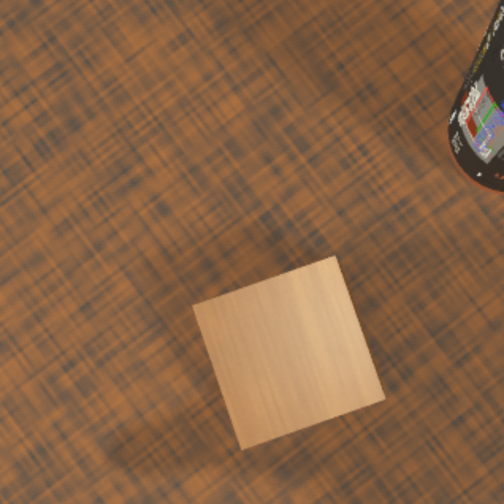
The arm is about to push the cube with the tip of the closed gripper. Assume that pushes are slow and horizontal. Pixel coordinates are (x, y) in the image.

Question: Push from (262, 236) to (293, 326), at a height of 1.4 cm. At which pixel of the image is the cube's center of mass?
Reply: (298, 345)

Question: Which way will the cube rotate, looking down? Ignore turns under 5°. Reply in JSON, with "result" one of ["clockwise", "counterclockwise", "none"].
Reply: {"result": "none"}
